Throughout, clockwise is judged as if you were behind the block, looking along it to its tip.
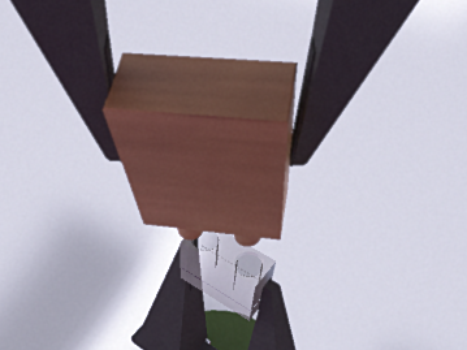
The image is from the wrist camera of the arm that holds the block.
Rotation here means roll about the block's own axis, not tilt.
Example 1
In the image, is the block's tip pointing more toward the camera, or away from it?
Away
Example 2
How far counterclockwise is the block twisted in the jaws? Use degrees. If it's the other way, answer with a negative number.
-9.1
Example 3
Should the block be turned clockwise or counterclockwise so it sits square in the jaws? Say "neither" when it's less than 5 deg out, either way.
Counterclockwise
